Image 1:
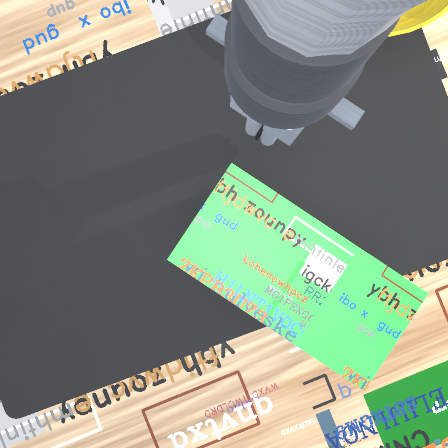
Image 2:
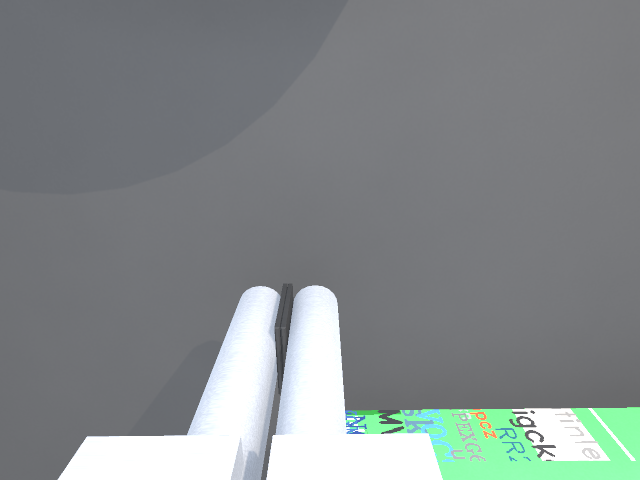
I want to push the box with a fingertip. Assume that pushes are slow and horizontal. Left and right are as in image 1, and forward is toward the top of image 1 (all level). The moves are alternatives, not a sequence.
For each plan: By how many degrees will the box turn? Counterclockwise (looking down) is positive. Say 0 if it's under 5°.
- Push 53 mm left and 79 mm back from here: 34
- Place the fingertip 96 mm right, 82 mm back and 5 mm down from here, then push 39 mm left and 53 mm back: -26
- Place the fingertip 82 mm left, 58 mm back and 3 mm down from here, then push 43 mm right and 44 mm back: 9
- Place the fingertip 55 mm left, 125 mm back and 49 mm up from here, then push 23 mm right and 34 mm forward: -20
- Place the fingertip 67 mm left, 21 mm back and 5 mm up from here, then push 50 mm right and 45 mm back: 0
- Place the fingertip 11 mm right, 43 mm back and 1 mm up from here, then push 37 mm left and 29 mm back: 26
